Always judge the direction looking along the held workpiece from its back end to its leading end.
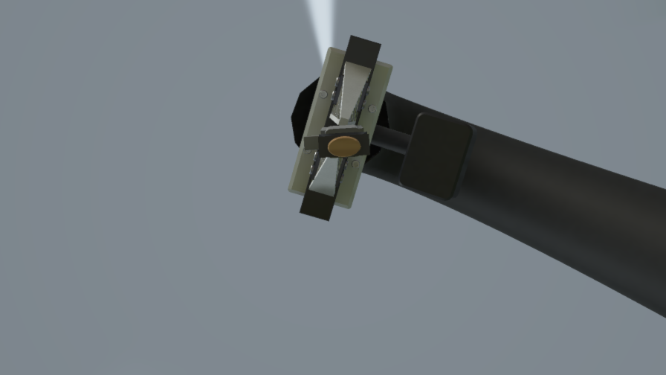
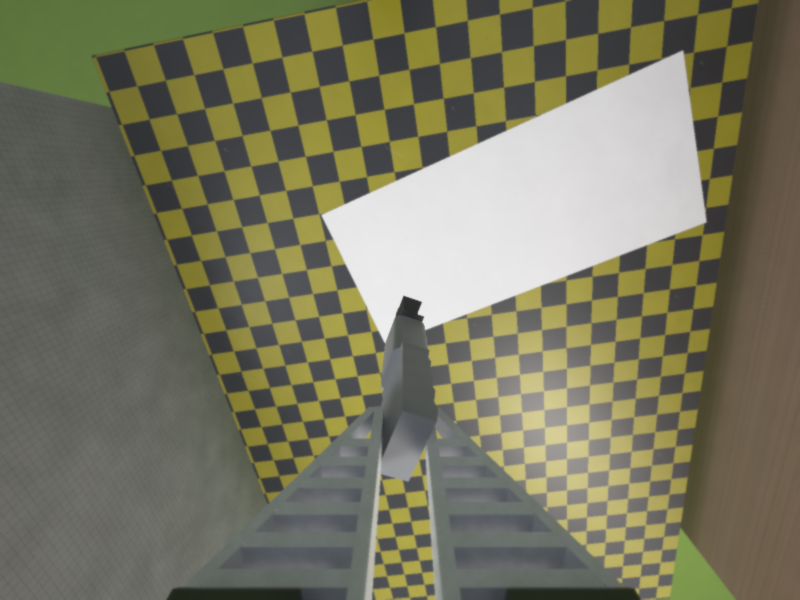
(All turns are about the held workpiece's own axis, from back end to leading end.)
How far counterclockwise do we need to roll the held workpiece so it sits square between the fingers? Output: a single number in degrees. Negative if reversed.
20

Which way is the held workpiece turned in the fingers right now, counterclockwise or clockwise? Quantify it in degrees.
20° clockwise
